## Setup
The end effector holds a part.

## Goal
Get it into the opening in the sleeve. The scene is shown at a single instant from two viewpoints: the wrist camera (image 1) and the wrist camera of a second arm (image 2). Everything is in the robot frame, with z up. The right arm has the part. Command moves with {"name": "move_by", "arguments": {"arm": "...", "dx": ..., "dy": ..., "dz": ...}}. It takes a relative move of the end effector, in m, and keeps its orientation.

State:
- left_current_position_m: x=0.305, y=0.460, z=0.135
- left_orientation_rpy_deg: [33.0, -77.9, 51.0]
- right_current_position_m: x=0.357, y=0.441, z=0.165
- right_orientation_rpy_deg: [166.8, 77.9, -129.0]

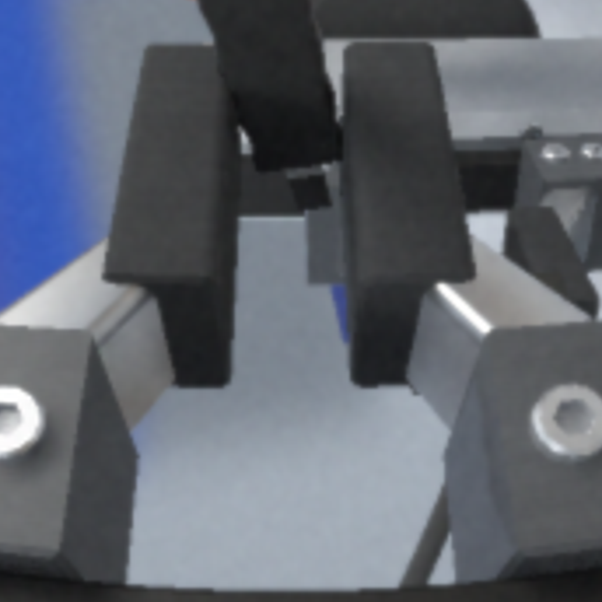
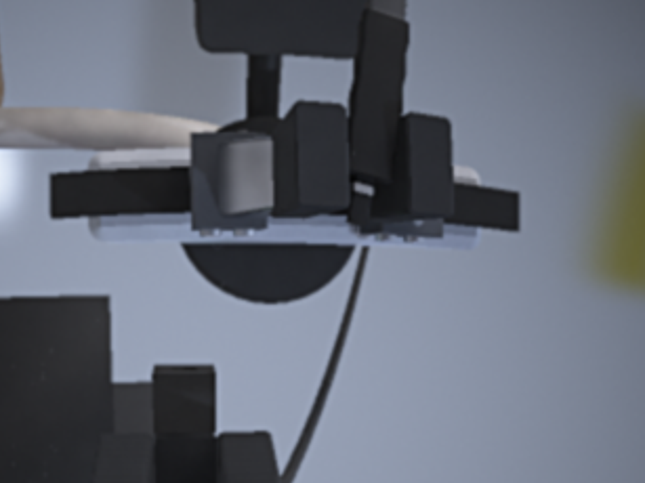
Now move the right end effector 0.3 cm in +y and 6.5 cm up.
{"name": "move_by", "arguments": {"arm": "right", "dx": 0.000, "dy": 0.003, "dz": 0.065}}
